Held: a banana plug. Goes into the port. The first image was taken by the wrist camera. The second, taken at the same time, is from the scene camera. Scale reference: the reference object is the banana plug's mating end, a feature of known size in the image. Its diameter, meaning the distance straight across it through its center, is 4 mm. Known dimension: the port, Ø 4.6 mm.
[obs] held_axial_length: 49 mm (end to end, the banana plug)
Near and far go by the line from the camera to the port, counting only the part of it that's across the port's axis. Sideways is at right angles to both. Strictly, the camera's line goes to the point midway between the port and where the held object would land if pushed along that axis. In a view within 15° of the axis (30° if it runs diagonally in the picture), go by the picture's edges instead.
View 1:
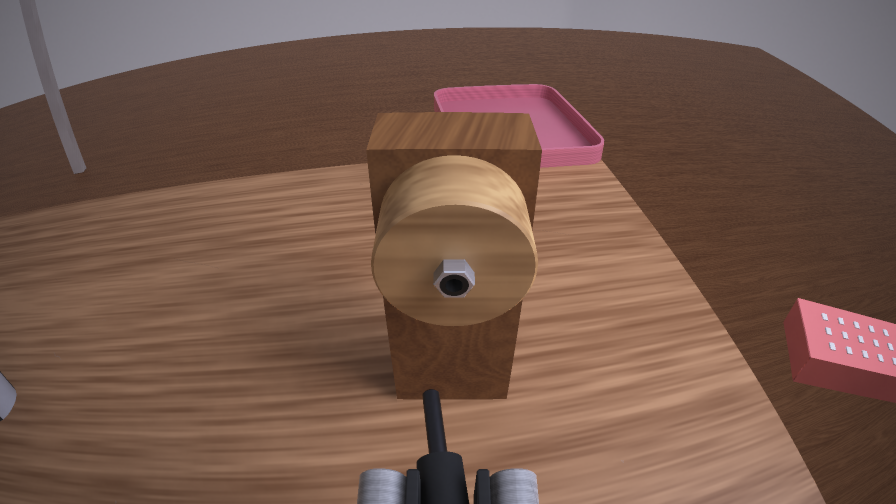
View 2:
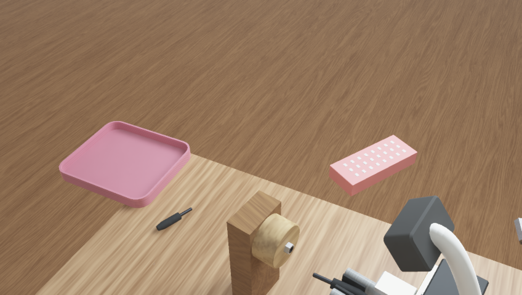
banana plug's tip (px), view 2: (313, 274)
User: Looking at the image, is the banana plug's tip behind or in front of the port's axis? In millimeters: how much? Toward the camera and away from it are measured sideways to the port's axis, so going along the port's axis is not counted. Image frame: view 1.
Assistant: behind, 8.7 mm
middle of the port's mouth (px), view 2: (291, 249)
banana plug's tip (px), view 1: (430, 392)
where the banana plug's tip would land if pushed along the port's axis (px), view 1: (433, 308)
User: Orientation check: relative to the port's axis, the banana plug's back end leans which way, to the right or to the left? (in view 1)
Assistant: right
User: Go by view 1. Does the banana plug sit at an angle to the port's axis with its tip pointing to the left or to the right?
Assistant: left
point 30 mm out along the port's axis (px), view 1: (455, 381)
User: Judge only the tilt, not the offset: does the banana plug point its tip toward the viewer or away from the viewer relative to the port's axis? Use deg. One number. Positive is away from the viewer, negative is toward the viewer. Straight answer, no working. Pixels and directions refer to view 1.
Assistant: -1
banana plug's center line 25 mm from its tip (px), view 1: (443, 491)
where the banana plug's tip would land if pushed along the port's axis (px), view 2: (287, 259)
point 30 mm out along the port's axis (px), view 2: (320, 265)
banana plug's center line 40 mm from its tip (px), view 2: (356, 293)
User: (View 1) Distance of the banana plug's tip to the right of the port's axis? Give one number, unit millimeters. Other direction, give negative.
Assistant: -5.5
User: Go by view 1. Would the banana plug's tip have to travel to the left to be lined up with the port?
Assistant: no
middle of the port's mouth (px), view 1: (454, 285)
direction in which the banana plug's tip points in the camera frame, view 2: [-0.87, -0.32, 0.37]
